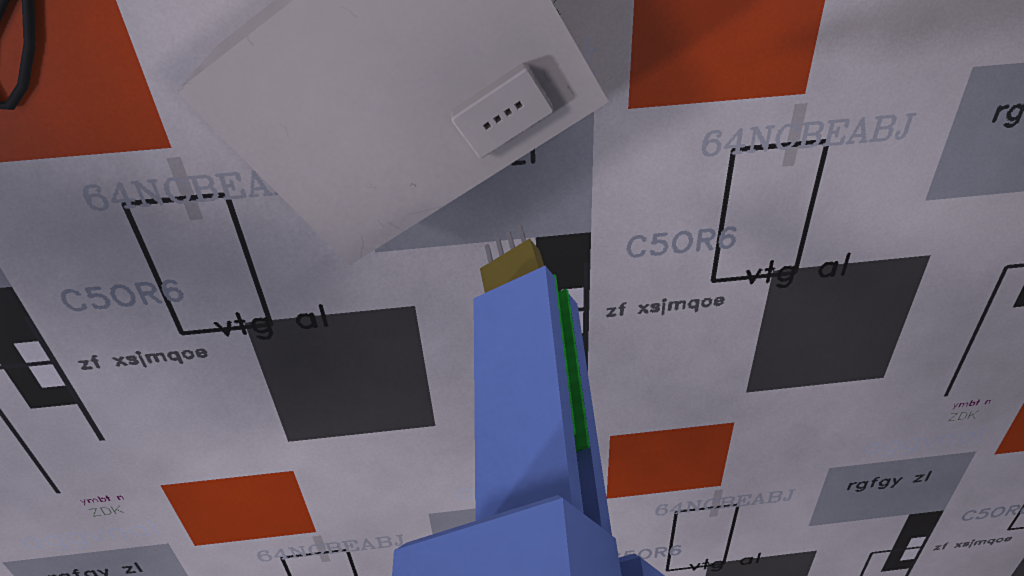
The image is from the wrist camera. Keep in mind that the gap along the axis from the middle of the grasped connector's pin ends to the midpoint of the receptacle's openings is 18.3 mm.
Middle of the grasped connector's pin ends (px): (503, 235)
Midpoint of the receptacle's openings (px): (503, 115)
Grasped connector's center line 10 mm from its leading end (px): (511, 269)
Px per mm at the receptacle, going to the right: 4.9
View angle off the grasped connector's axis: 39°
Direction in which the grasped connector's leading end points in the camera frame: [-0.17, -0.67, 0.73]
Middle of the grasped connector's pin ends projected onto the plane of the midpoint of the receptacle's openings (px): (495, 192)
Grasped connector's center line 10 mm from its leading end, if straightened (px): (508, 264)

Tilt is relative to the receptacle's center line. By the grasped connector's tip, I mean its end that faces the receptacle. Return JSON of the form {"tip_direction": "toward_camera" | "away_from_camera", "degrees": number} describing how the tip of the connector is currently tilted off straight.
{"tip_direction": "toward_camera", "degrees": 7}

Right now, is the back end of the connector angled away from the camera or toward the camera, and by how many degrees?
Away from the camera, 7 degrees

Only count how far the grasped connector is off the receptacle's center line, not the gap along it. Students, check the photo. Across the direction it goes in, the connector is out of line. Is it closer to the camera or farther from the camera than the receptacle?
Farther

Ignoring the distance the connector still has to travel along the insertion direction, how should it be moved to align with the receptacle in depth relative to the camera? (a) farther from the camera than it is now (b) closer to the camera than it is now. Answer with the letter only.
b

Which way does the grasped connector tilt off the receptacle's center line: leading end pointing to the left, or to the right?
Left

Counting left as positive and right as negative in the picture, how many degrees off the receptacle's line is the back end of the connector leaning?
-3°
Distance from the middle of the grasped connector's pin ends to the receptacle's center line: 17.3 mm
